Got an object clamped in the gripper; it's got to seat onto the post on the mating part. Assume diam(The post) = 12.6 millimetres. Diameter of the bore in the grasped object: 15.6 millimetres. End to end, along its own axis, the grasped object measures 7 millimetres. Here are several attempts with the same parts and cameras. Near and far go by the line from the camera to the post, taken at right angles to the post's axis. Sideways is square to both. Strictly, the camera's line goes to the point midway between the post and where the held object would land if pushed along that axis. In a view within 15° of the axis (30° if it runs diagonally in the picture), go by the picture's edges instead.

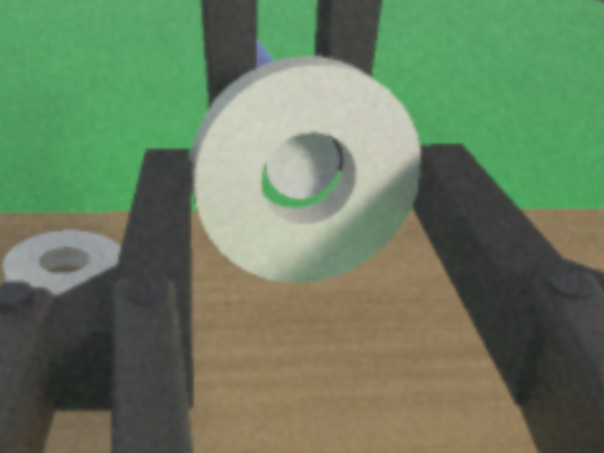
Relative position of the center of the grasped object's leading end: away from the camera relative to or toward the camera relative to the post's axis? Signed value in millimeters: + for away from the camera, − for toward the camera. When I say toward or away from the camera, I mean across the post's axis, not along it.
-1.6

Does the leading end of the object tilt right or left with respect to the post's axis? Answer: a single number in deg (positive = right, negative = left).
-3

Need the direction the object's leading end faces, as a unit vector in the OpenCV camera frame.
[-0.10, -0.35, 0.93]

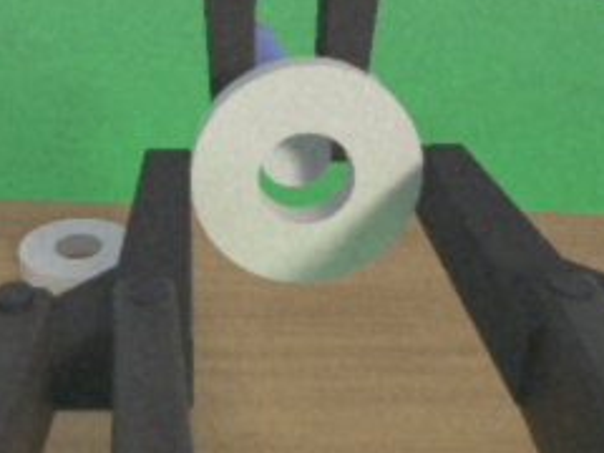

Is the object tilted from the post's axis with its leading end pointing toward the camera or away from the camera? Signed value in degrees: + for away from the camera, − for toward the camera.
0

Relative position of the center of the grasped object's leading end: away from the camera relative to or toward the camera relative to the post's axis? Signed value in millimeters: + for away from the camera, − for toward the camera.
0.0

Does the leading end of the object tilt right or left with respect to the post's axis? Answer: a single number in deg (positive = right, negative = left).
0

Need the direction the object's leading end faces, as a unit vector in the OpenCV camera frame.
[0.01, -0.35, 0.93]
